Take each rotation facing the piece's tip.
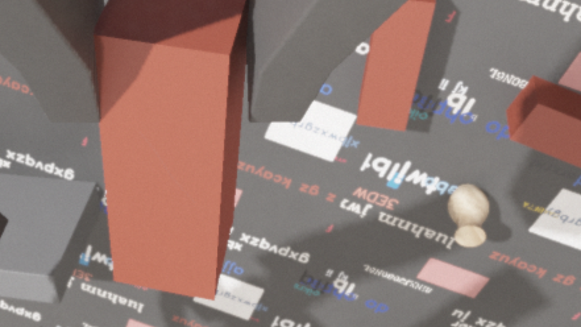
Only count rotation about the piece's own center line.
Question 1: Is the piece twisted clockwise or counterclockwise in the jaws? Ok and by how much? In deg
Counterclockwise, 13°
